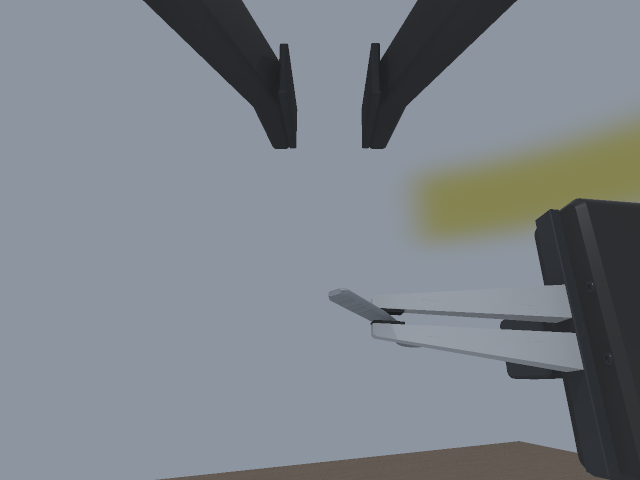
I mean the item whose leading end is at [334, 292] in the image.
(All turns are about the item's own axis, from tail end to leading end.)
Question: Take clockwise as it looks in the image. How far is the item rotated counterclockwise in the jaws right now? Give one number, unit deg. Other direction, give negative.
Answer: 10
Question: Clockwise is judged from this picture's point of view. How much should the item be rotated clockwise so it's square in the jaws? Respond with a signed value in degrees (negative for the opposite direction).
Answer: 10
